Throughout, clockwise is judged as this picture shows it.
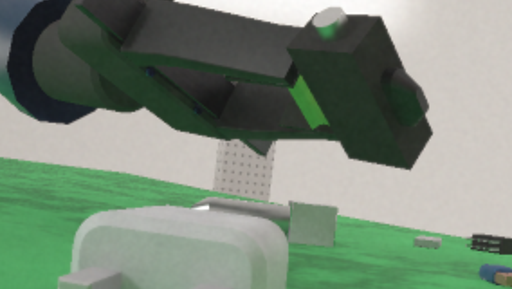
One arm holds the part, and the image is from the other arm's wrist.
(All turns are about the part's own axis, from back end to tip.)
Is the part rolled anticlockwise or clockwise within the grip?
Clockwise

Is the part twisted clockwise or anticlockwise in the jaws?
Clockwise
